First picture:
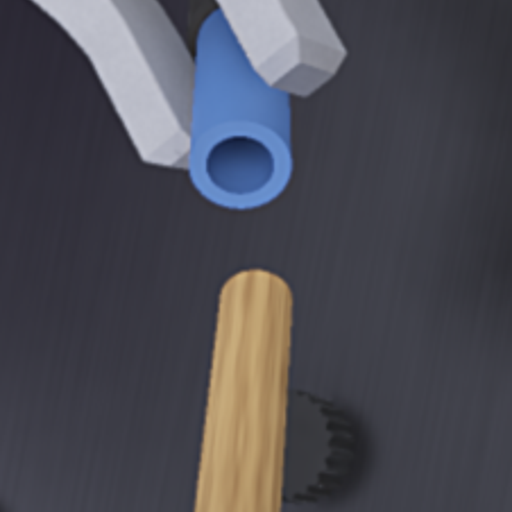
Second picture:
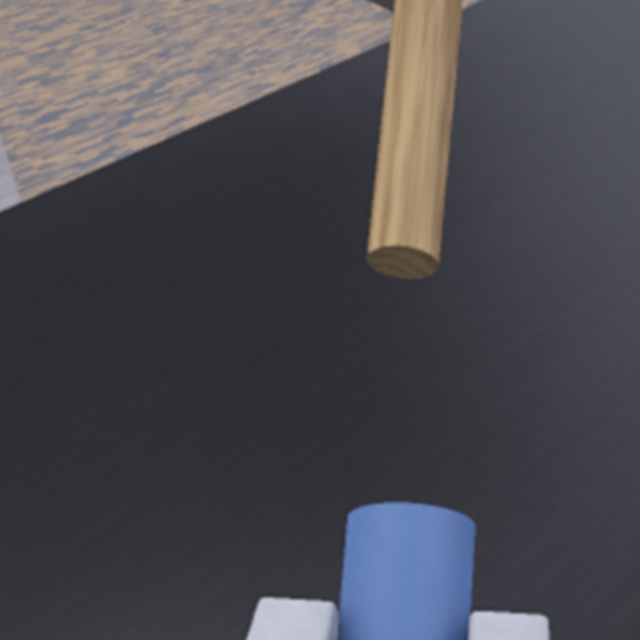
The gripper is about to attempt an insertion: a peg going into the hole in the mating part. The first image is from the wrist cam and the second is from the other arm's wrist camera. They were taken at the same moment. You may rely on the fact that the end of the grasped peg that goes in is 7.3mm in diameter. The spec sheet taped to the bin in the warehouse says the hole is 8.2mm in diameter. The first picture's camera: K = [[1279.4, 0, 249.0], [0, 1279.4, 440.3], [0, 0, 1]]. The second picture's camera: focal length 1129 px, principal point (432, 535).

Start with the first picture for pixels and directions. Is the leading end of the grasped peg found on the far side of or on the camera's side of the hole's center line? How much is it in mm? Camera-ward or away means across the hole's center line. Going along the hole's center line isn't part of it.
camera's side, 2 mm
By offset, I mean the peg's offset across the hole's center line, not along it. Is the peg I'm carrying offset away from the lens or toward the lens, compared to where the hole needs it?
It's offset toward the lens.
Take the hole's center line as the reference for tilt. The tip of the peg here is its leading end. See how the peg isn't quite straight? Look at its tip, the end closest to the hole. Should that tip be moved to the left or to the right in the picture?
Left
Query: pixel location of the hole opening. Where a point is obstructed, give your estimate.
(240, 165)
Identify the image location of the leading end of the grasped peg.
(256, 299)
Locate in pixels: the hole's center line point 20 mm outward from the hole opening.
(238, 270)
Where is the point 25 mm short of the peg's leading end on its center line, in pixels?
(241, 472)
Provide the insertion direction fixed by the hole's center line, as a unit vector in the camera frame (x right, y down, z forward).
[0.01, -0.71, 0.70]
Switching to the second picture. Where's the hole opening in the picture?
(411, 522)
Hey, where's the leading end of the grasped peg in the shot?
(402, 262)
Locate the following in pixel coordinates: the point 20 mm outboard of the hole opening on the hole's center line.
(425, 331)
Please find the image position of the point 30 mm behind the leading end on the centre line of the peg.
(428, 7)
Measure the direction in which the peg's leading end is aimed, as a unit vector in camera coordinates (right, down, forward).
[-0.09, 0.97, -0.22]
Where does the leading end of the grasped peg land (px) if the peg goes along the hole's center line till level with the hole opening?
(381, 520)
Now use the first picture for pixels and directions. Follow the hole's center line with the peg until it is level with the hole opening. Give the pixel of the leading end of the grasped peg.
(256, 150)
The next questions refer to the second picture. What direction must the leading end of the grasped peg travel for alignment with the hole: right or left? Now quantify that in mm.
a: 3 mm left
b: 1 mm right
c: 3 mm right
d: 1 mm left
c
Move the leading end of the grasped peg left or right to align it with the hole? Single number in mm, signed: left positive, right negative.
-3
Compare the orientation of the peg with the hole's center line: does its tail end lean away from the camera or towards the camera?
towards
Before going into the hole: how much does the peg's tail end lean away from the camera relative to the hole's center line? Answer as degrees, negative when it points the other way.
-3
